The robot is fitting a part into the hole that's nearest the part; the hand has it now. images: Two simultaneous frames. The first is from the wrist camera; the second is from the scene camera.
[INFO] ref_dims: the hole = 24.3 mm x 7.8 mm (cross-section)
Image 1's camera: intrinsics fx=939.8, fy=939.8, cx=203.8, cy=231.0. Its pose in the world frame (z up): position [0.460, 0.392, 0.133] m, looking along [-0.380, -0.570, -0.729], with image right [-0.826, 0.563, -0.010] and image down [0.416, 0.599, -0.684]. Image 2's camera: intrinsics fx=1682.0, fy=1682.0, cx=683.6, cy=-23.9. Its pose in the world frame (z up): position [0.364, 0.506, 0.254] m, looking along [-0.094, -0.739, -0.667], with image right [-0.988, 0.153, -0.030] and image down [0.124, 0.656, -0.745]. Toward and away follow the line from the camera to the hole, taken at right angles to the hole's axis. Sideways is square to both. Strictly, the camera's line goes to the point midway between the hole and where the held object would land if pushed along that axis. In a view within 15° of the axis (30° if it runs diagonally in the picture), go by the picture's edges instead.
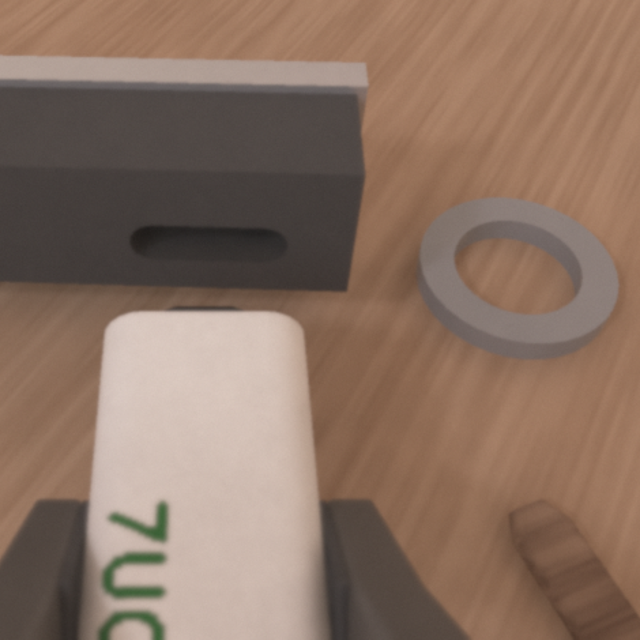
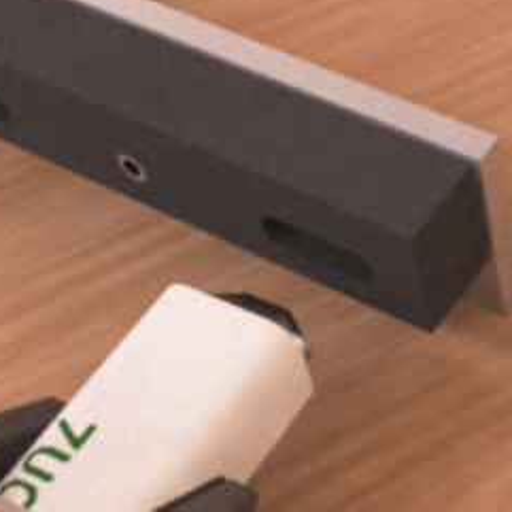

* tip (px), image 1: [204, 313]
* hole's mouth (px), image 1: [208, 244]
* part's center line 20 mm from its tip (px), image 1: [204, 435]
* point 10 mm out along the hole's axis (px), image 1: [205, 294]
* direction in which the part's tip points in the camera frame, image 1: [0.00, -0.73, 0.68]
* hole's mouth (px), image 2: [317, 250]
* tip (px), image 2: [268, 306]
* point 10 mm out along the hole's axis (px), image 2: [281, 291]
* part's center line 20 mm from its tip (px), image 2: [193, 399]
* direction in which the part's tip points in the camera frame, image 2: [0.43, -0.61, 0.66]
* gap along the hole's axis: 13.6 mm
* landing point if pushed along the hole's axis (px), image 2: [317, 249]
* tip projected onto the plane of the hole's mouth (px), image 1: [208, 244]
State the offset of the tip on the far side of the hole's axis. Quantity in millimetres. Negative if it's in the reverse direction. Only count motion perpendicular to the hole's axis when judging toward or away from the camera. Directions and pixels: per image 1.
-0.1
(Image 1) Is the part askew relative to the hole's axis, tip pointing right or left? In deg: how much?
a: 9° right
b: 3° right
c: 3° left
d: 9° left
c
